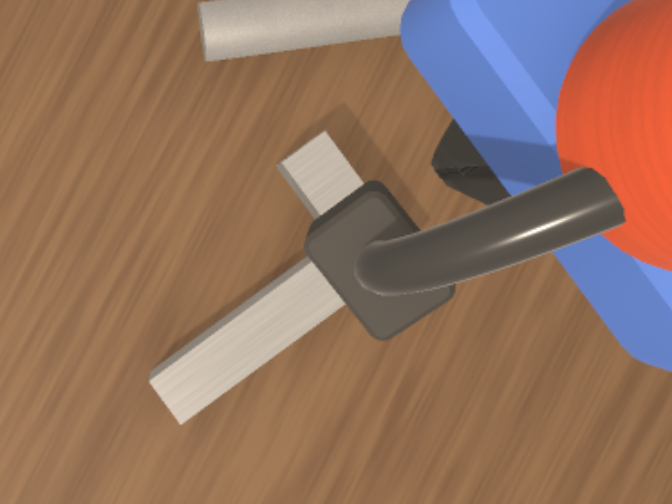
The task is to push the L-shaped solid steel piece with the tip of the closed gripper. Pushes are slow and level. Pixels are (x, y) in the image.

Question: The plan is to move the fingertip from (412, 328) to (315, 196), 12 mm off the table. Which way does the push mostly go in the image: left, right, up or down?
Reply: up

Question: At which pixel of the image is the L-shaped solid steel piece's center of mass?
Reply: (291, 281)

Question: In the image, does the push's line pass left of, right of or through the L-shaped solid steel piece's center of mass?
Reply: Right of it

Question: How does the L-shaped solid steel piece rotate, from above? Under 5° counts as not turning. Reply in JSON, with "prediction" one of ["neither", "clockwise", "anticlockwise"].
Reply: {"prediction": "anticlockwise"}
